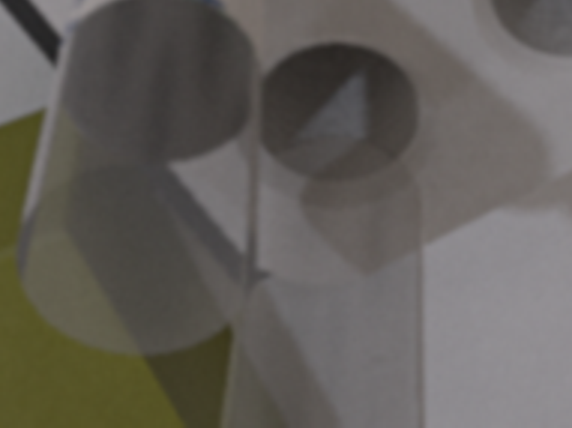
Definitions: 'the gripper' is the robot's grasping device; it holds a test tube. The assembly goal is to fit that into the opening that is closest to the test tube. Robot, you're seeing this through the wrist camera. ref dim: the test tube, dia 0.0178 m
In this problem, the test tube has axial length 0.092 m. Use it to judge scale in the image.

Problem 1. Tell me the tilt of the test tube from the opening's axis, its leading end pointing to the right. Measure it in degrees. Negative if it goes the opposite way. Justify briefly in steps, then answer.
Leading end at x=337, y=199
20 mm back along its center line: x=329, y=338
If it were straight, that would be at x=343, y=338
The difference has a component of 14.4 px to the left
At about 10.64 px/mm, that's 14.4 / 10.64 = 1.4 mm
Its tail end leans asin(1.4 / 20) = 4° that way, so its leading end points to the right
=> 4
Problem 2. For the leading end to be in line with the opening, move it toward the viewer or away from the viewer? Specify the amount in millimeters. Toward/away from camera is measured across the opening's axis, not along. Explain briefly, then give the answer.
Leading end at x=337, y=199, opening at x=336, y=124
Gap along the axis ≈ 7.7 mm
Pushed straight in, it lands at x=335, y=153
Its miss has a component of 29.3 px away from the viewer
Scale that way ≈ 7.56 px/mm
Offset = 29.3 / 7.56 = 3.9 mm
=> 3.9 mm toward
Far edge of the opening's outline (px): x=339, y=193
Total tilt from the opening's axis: 4°
